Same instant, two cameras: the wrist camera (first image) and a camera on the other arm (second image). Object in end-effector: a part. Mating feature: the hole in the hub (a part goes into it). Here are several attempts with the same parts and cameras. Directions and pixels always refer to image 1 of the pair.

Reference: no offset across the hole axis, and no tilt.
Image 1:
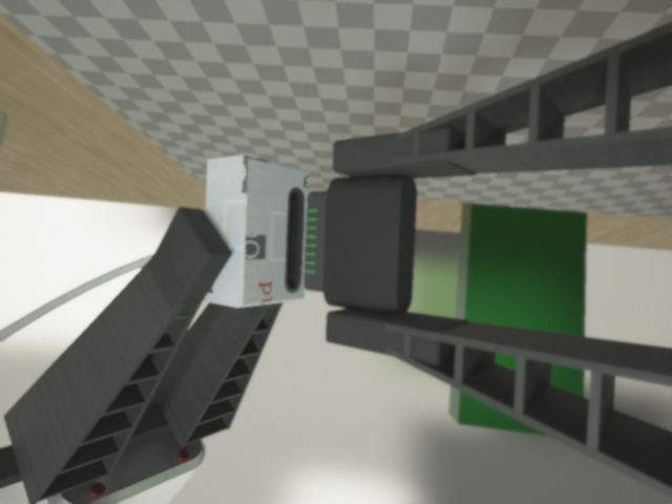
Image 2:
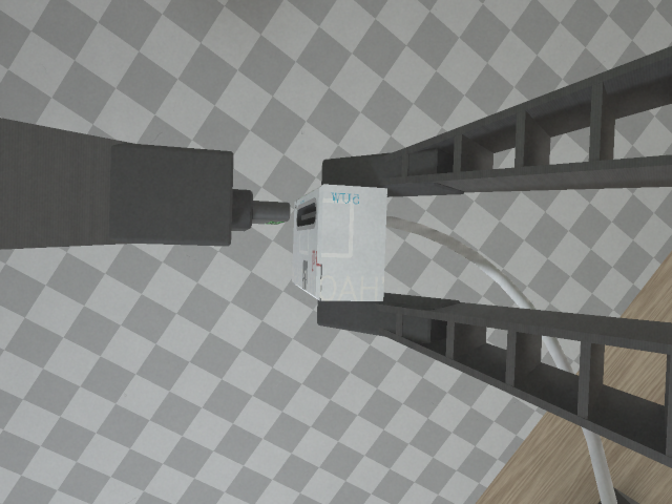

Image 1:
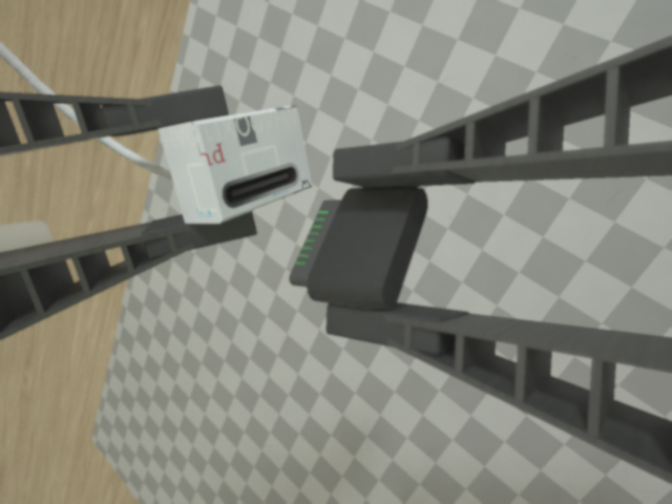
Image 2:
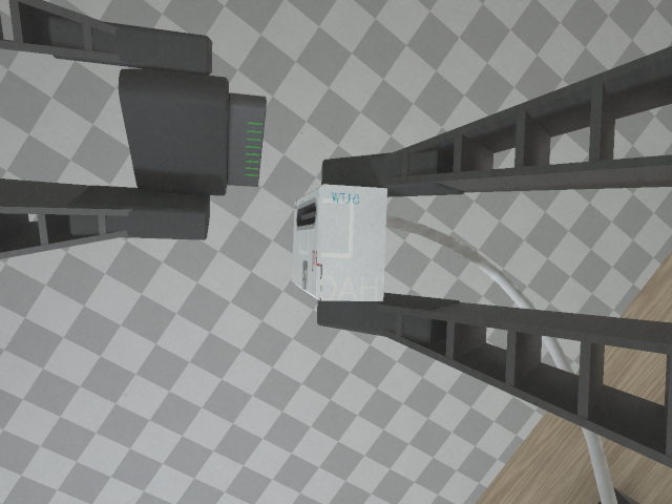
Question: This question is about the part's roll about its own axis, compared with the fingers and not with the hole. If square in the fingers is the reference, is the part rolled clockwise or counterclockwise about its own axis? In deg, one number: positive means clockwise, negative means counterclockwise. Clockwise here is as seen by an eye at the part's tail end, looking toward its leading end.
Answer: 31.6
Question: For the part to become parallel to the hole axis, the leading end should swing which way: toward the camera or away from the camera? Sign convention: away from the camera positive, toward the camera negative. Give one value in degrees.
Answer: 0.0
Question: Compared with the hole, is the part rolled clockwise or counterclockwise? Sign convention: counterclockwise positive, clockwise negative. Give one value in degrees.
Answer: 37.6
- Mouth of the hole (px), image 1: (264, 184)
